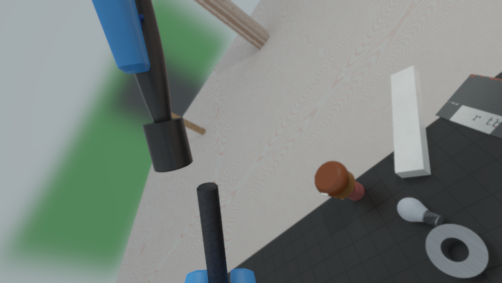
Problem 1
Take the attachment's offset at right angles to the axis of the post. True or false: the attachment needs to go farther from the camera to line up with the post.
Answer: False
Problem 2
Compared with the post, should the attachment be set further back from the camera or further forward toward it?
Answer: Further forward
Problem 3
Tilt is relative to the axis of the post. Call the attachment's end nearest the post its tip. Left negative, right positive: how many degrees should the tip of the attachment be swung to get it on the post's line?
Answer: -5°
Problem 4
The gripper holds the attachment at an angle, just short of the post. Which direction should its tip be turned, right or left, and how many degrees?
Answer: Left, 5 degrees
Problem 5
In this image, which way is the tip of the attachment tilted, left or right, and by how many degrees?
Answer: Right, 5 degrees
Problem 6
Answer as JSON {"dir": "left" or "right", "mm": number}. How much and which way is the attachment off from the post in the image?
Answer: {"dir": "left", "mm": 8}
